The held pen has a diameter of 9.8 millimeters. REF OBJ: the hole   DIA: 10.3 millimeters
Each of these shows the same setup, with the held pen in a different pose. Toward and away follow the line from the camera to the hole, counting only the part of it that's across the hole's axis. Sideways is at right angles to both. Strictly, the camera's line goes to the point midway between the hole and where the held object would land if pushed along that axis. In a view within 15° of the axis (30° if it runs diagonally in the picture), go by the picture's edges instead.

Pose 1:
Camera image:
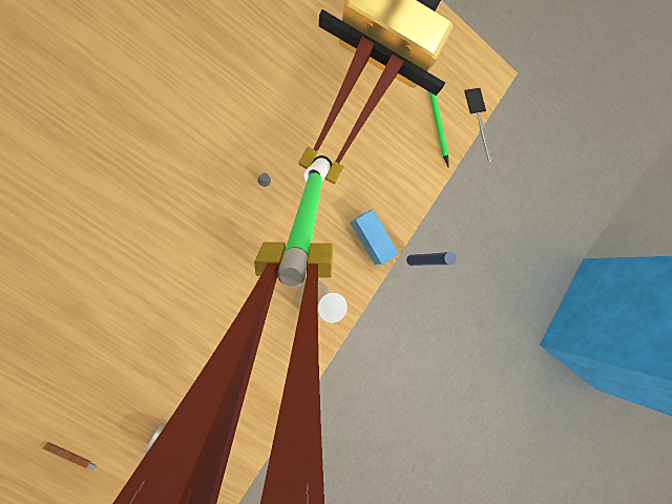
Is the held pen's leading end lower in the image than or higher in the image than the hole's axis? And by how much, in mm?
higher, 6 mm

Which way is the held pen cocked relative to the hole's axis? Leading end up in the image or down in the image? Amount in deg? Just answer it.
0°

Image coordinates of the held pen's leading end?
(316, 172)

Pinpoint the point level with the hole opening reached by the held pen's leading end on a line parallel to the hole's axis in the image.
(319, 169)

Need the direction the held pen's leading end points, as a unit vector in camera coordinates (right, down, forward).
[0.01, -0.46, 0.89]

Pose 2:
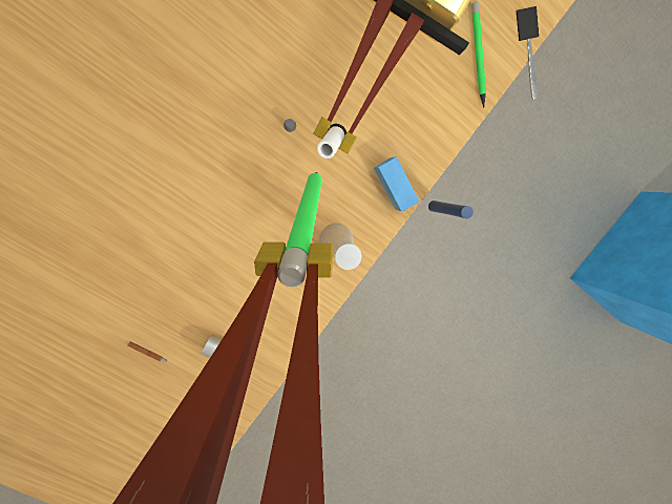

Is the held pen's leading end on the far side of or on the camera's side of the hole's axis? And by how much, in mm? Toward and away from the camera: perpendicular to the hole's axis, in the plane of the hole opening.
camera's side, 3 mm

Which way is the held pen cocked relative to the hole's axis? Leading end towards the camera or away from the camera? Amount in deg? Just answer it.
away, 21°

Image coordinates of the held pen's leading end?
(316, 172)

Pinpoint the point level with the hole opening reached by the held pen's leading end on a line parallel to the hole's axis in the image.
(331, 150)

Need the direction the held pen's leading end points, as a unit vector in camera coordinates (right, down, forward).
[0.01, -0.46, 0.89]

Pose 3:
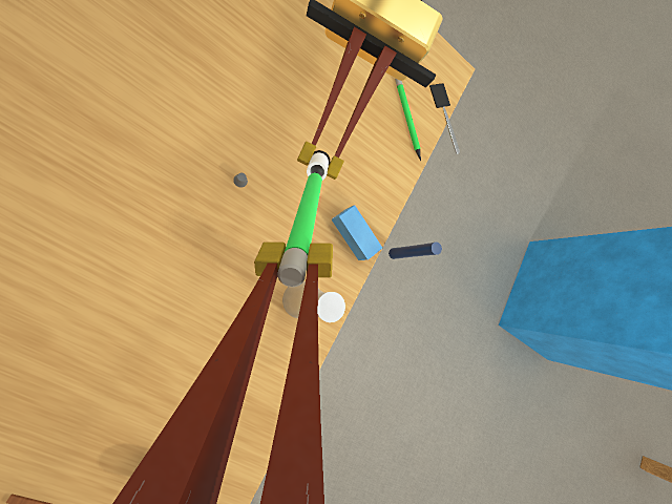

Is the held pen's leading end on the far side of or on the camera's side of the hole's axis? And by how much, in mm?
0 mm

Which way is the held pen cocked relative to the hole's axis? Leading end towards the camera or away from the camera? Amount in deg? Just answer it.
0°

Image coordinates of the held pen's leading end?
(316, 172)

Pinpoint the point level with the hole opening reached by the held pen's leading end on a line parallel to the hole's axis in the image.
(316, 171)

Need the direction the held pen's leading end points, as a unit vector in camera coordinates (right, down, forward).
[0.01, -0.46, 0.89]

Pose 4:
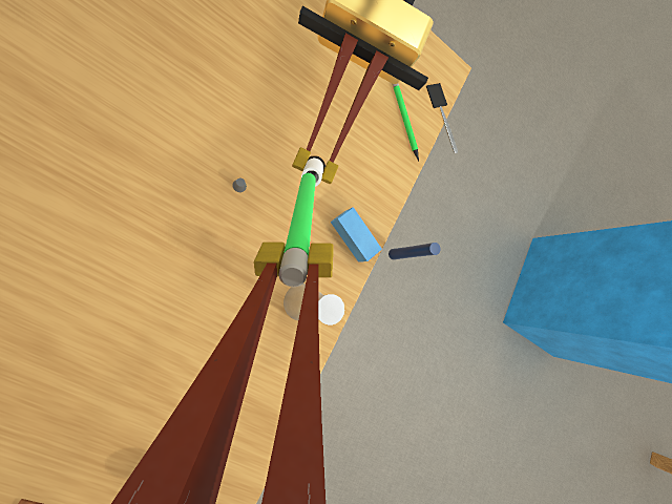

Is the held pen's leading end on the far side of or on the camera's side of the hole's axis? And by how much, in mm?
camera's side, 4 mm

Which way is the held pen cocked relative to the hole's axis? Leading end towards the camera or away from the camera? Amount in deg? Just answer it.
away, 1°

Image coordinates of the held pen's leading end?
(309, 172)

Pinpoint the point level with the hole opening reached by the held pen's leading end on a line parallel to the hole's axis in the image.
(310, 171)

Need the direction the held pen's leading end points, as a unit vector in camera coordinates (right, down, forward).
[-0.03, -0.46, 0.89]

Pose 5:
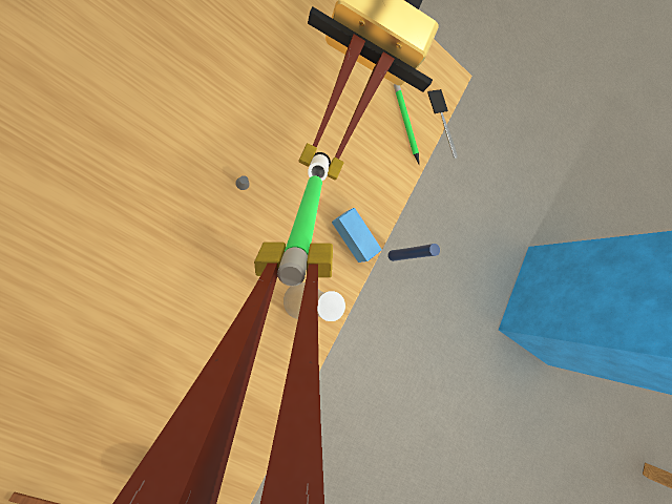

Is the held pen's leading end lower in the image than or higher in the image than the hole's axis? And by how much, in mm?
0 mm

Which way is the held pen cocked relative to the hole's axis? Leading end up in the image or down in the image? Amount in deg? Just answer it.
0°

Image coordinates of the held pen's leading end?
(316, 175)

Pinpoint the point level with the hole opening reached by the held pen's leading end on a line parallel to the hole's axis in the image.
(317, 172)

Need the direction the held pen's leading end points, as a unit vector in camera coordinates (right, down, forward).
[0.01, -0.44, 0.90]

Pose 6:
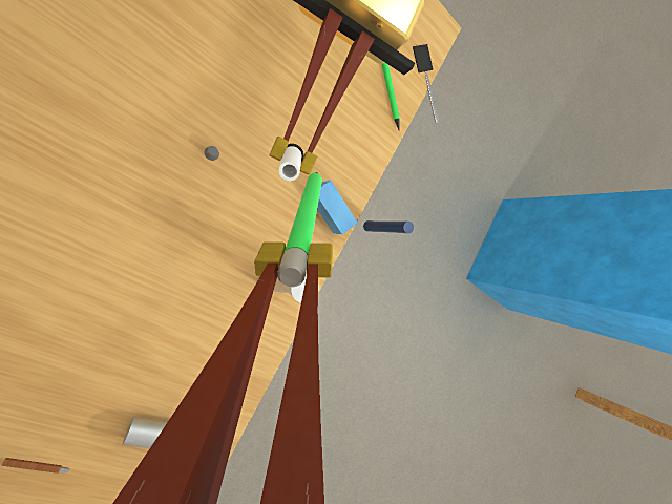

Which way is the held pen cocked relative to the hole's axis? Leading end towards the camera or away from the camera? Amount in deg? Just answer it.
away, 9°

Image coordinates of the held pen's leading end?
(316, 172)

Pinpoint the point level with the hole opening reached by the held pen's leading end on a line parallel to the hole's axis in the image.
(316, 172)

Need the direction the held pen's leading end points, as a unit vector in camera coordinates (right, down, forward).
[0.01, -0.46, 0.89]

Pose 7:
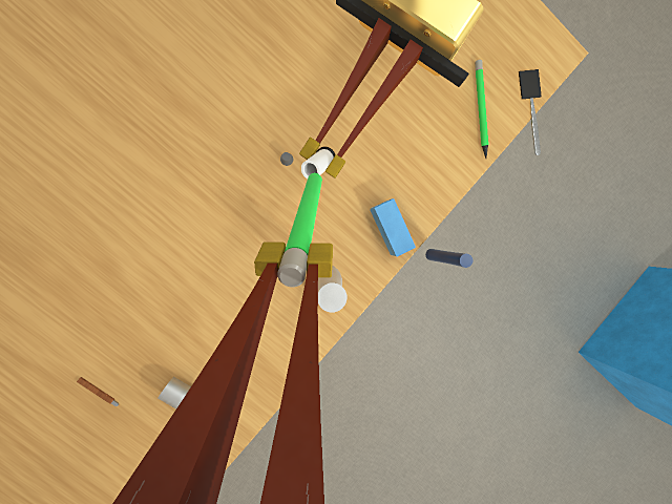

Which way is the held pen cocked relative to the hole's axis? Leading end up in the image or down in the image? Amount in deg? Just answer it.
down, 5°

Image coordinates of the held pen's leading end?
(316, 172)

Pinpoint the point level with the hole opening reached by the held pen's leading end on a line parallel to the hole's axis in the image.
(318, 171)

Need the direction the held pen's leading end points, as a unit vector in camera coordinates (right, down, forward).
[0.01, -0.46, 0.89]

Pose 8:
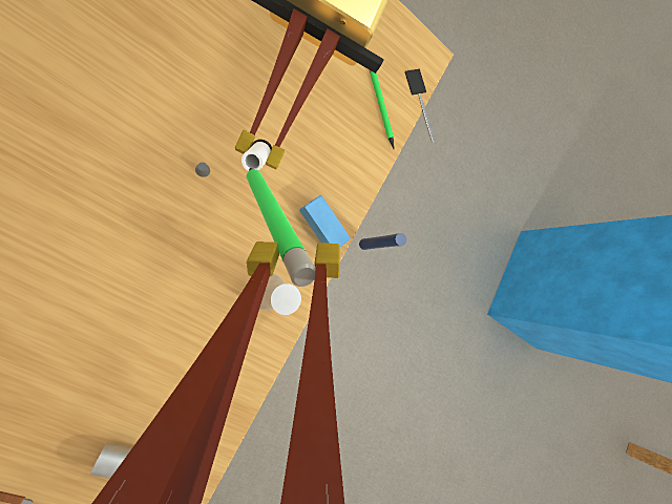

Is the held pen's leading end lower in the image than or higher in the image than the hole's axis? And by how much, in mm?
lower, 3 mm

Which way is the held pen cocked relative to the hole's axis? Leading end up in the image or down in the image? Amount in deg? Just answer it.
up, 1°

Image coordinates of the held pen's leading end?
(249, 168)

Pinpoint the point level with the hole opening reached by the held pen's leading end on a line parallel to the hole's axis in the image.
(251, 166)

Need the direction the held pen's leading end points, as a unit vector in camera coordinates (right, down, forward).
[-0.36, -0.46, 0.81]
